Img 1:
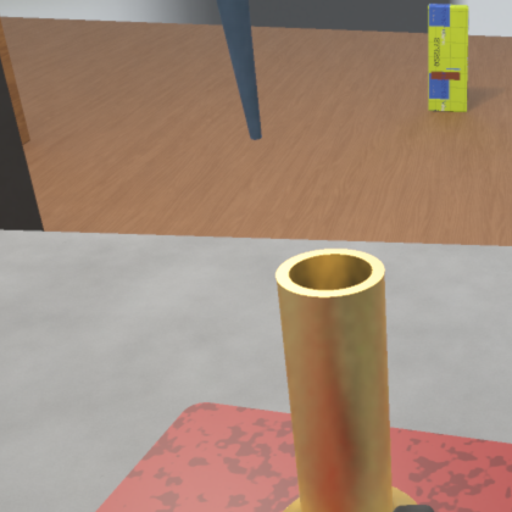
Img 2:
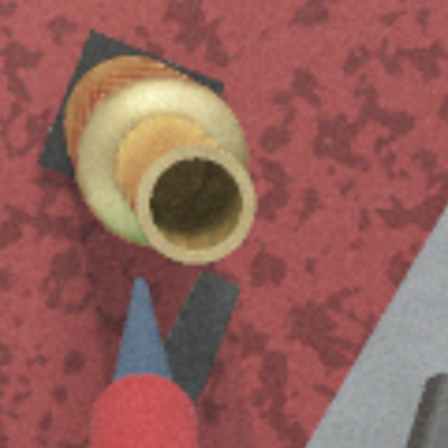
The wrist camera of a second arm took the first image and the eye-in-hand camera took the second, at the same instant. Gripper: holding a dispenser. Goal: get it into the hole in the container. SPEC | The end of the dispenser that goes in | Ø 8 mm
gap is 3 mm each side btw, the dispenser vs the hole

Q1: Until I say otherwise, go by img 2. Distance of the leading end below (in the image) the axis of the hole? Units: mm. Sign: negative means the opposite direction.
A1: 7.3
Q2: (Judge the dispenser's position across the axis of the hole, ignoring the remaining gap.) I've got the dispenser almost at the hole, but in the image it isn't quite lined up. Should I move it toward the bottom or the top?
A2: top
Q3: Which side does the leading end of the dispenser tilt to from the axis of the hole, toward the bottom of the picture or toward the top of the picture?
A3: up
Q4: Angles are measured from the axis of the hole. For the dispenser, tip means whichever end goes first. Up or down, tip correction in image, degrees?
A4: Down 6°
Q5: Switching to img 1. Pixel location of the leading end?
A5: (256, 137)
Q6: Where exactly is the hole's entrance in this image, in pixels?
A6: (330, 271)
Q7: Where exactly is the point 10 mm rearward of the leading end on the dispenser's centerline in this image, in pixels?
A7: (244, 68)
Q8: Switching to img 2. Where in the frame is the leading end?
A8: (140, 283)
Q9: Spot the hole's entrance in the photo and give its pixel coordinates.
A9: (196, 204)
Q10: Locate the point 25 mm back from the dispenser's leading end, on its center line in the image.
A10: (141, 341)
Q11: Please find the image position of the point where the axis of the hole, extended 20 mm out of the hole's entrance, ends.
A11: (211, 222)
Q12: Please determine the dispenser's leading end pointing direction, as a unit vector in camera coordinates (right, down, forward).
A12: [0.03, -0.11, 0.99]
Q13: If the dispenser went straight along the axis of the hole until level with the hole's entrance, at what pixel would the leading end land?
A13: (128, 252)
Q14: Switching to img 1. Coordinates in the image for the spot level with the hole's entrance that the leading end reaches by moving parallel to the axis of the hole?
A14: (274, 299)
